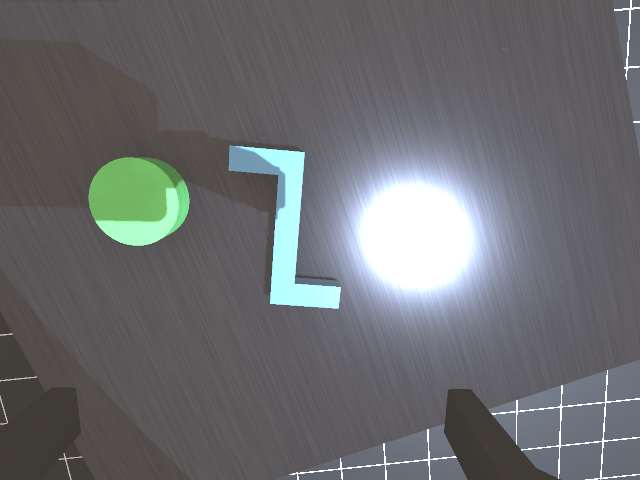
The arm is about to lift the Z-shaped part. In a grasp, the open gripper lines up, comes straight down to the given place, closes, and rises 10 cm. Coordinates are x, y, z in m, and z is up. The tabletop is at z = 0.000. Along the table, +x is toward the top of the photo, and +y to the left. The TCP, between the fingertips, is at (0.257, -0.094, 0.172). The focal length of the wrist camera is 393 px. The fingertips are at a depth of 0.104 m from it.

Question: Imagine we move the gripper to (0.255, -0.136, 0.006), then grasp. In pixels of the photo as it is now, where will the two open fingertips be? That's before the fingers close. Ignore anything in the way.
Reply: (282, 259) and (424, 261)

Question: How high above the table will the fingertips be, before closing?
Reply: 0.006 m

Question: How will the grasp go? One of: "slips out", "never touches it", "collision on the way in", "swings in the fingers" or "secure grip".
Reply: collision on the way in

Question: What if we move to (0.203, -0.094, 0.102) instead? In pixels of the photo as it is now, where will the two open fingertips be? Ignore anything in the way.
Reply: (179, 420) and (387, 420)

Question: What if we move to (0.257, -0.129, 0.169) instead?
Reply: (216, 402) and (568, 403)

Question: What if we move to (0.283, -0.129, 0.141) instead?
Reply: (233, 280) and (525, 284)

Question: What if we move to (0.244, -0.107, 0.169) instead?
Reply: (141, 447) and (486, 446)

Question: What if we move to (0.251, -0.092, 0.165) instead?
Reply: (87, 417) and (430, 417)

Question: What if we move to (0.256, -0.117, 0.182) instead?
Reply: (152, 440) and (552, 440)
